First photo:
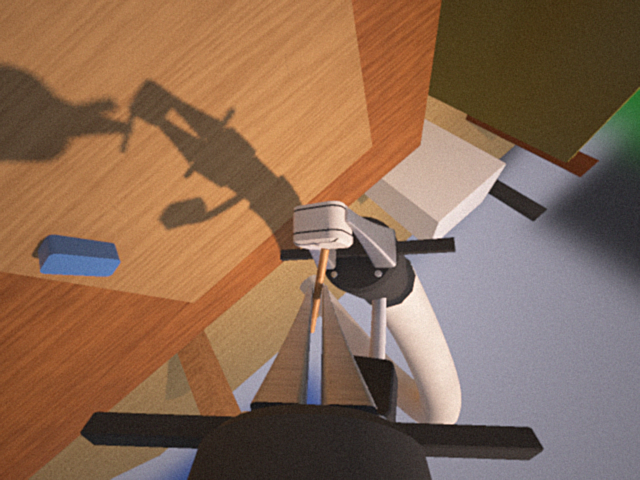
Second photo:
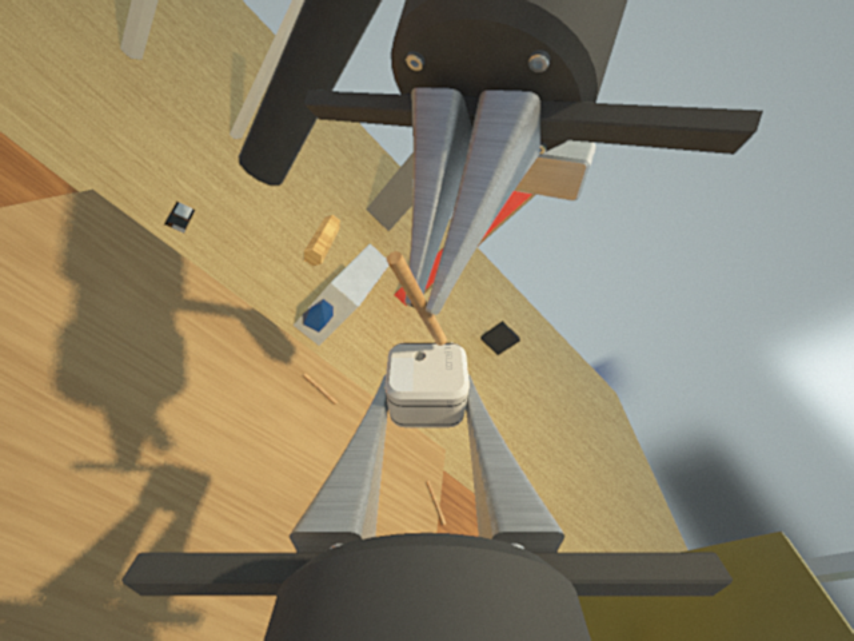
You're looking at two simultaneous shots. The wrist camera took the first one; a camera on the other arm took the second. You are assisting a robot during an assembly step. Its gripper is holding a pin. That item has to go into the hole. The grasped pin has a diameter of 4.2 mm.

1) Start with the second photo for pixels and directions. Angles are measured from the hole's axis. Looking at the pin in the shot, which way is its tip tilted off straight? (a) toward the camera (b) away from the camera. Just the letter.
b

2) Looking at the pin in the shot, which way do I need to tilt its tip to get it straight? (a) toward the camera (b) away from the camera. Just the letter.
a

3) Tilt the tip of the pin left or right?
Left

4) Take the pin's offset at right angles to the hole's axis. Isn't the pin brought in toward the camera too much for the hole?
No

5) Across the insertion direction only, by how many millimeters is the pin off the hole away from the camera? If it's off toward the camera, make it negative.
+4.7 mm

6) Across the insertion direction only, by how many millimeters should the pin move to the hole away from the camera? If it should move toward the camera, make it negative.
-4.7 mm

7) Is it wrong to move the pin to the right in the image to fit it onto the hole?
Yes
